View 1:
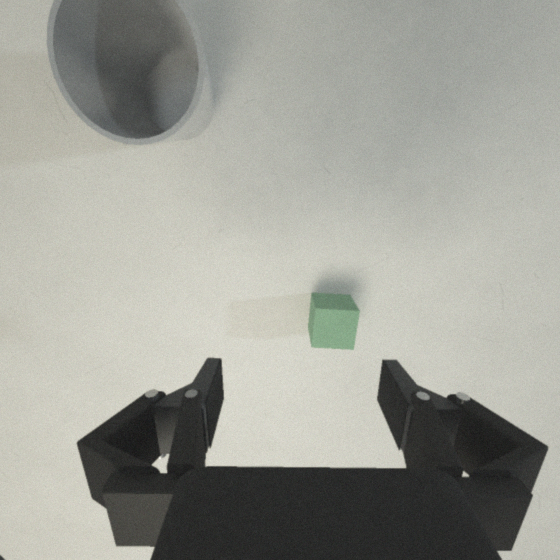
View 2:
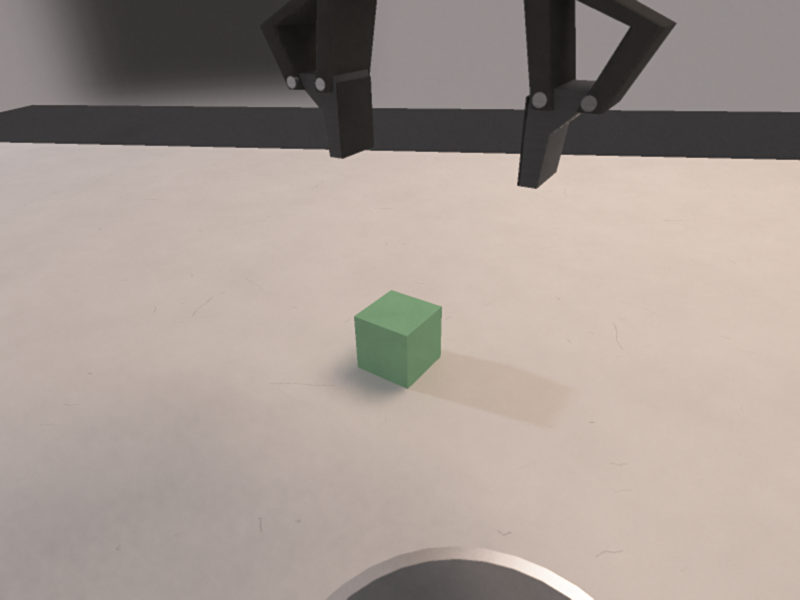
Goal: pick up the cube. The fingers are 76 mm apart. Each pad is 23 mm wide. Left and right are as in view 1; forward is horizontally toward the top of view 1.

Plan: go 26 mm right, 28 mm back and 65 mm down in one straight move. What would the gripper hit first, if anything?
Nothing
